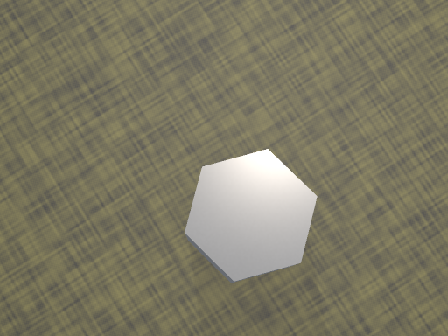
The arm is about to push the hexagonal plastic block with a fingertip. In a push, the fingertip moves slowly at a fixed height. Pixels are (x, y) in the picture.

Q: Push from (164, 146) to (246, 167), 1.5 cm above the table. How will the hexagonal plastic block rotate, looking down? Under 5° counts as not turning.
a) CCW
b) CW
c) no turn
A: b
